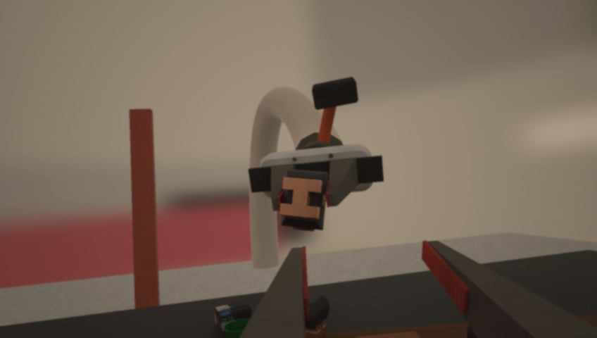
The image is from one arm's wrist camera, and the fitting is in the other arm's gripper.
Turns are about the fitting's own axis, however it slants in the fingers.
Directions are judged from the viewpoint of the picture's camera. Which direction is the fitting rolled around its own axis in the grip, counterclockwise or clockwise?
clockwise
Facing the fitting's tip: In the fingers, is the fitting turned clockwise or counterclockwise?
clockwise
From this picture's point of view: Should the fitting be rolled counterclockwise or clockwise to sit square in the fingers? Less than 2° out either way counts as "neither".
counterclockwise
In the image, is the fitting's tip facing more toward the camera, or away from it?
toward
